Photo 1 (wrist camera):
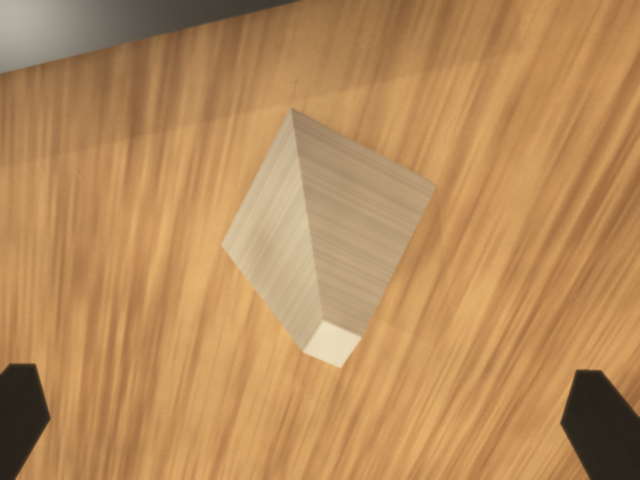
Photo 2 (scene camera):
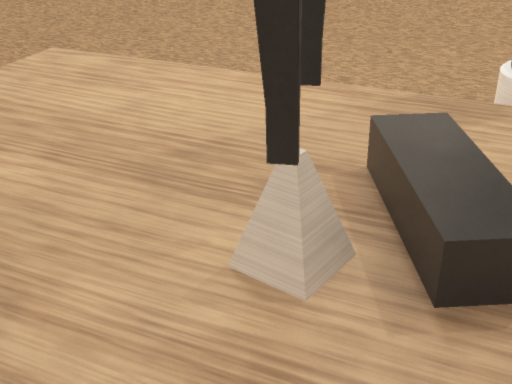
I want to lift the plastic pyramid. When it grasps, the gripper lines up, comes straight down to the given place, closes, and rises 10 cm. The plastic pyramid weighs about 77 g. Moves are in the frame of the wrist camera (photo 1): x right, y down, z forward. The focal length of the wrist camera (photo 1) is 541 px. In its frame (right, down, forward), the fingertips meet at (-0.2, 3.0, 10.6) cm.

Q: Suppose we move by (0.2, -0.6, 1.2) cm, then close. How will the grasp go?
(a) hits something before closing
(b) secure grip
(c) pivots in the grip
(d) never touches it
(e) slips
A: d

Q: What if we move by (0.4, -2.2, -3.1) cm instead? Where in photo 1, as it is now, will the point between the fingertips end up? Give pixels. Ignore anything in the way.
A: (333, 303)

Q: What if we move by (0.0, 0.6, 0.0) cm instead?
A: (305, 423)

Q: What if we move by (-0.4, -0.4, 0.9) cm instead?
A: (291, 364)

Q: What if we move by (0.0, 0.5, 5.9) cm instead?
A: (312, 354)

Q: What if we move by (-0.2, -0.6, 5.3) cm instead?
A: (305, 321)

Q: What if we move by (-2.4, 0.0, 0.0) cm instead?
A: (187, 394)
